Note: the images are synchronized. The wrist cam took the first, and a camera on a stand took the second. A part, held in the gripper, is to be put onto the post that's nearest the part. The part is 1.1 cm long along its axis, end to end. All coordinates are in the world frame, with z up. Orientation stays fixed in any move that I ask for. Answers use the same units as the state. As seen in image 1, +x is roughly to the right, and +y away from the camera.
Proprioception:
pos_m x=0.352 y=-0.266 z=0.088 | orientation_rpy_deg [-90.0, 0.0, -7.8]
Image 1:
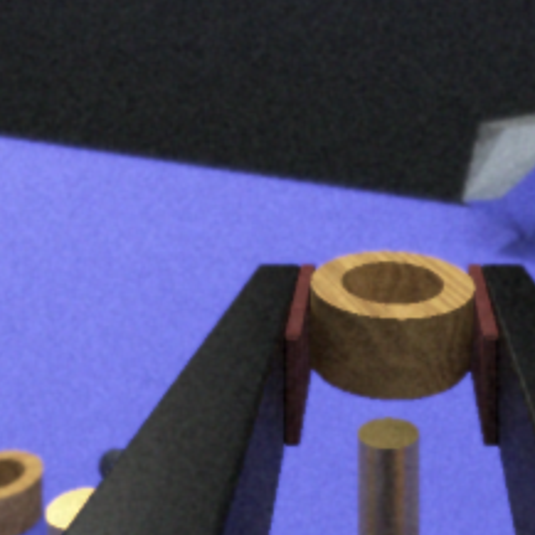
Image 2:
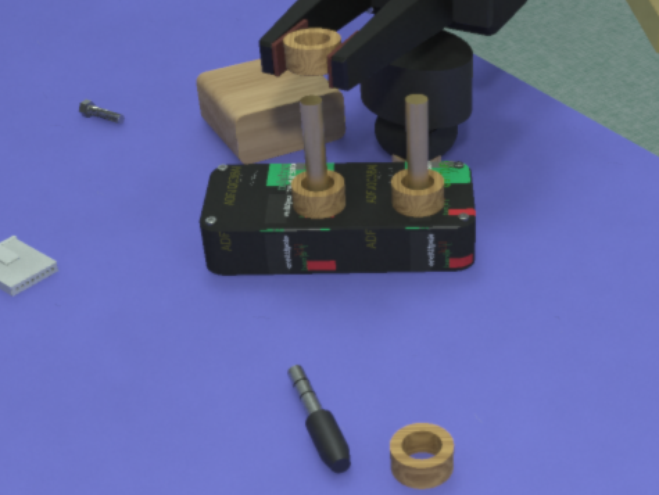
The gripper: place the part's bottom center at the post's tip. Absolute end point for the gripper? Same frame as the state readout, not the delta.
x=0.353 y=-0.261 z=0.075

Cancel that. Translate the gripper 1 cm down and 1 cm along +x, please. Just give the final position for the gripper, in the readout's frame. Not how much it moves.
x=0.362 y=-0.266 z=0.078

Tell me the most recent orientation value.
[-90.0, 0.0, -7.8]
